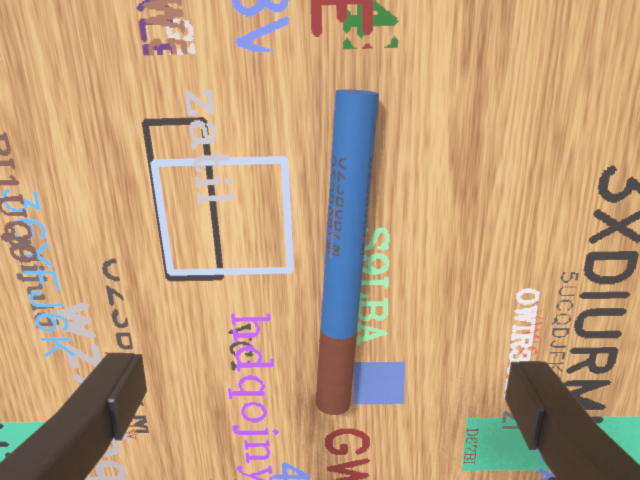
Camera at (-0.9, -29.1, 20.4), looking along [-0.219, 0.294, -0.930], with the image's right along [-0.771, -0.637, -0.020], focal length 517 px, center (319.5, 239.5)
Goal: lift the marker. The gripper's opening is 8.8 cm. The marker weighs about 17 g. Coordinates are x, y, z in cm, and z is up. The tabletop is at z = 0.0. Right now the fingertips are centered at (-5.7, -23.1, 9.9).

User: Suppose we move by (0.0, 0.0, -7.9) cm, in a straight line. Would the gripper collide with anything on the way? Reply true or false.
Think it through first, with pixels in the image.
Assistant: Path of the gripper's tip: (325, 376) to (327, 251)
Height above the table: 9.9 cm to 2.0 cm
Nothing is in the way.
Answer: false
